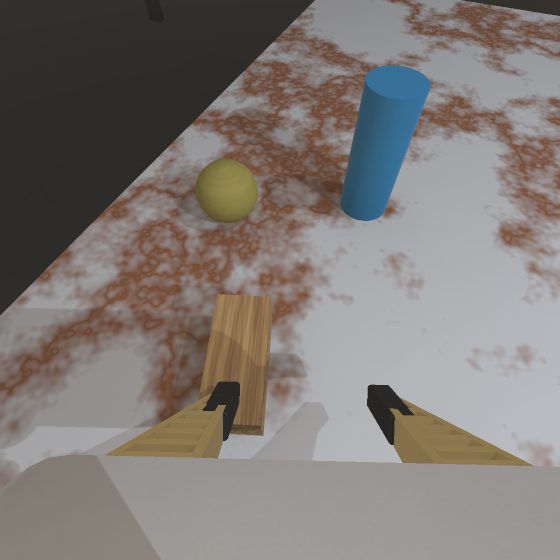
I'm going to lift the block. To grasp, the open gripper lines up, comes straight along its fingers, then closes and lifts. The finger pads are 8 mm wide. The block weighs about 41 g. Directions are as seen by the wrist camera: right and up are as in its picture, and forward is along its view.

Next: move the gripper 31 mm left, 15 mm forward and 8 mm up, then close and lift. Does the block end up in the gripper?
Yes
